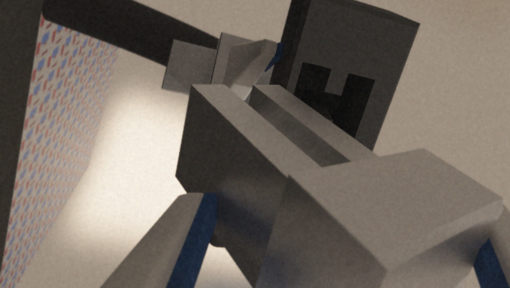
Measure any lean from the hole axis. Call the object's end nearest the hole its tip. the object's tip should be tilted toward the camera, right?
no
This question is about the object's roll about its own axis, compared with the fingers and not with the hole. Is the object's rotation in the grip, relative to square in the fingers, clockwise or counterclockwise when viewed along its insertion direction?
Clockwise
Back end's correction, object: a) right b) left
b
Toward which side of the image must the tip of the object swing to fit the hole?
Right
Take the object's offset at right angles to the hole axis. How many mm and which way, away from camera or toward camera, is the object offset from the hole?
11 mm toward the camera.
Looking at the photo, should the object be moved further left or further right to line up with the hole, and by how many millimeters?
Further right, 24 mm
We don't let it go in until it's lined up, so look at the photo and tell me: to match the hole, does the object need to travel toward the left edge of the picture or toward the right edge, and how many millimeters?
Toward the right edge, 24 mm
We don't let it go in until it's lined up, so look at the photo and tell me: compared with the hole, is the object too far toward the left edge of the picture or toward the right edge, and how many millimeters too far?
Toward the left edge, 24 mm
